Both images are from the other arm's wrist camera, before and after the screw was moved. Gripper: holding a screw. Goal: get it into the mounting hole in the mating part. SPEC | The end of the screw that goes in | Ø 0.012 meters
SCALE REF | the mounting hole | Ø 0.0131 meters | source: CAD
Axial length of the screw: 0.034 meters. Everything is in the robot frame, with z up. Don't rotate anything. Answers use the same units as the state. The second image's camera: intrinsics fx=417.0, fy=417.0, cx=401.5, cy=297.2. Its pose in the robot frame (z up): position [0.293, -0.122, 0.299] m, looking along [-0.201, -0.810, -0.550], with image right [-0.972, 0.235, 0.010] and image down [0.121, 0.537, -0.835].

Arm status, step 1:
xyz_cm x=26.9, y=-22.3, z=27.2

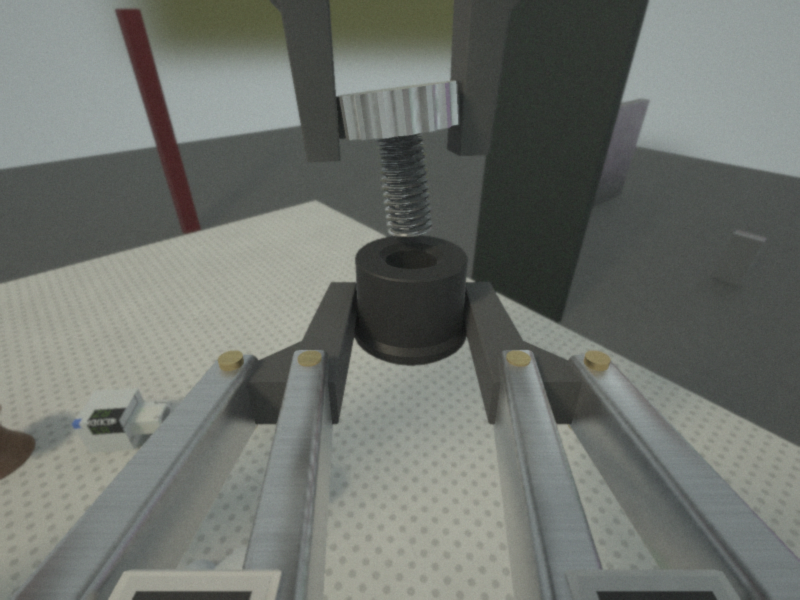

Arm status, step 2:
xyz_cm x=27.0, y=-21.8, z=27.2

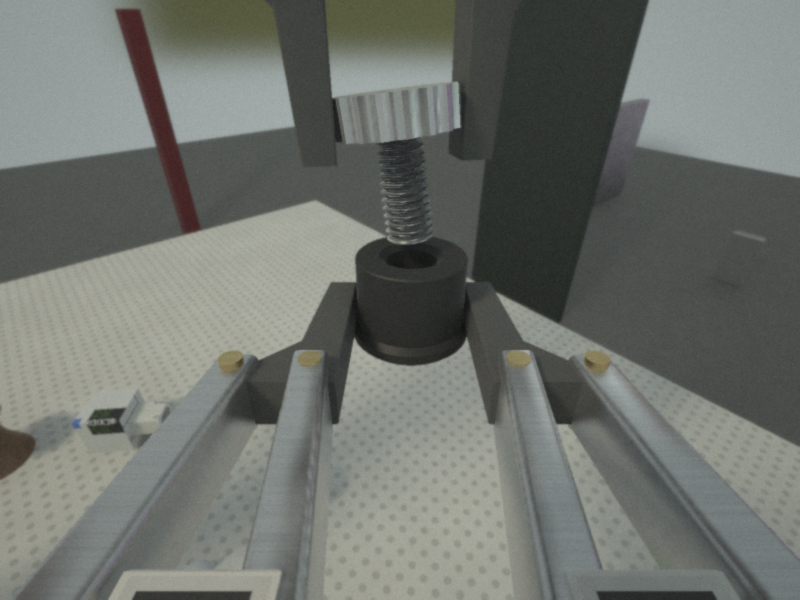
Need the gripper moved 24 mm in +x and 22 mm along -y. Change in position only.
x=2.4, y=-2.2, z=0.0
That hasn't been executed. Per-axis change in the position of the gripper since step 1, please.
x=0.1, y=0.5, z=0.0
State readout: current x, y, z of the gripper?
x=27.0, y=-21.8, z=27.2
